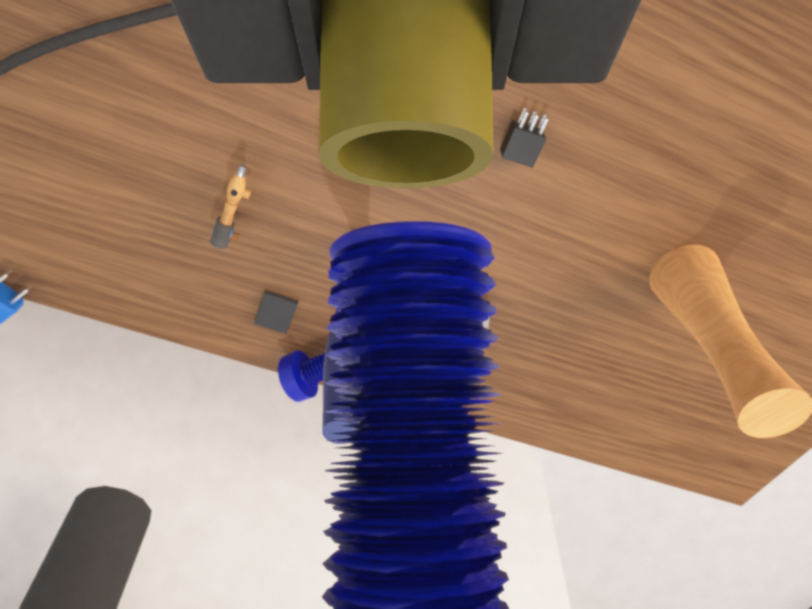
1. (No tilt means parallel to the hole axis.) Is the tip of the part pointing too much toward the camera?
No
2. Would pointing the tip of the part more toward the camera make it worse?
No
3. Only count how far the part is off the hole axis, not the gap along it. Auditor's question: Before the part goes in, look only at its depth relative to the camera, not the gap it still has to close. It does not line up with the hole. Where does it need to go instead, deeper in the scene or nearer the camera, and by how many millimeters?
Deeper in the scene, 15.4 mm
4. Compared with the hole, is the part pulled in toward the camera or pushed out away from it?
Pulled in
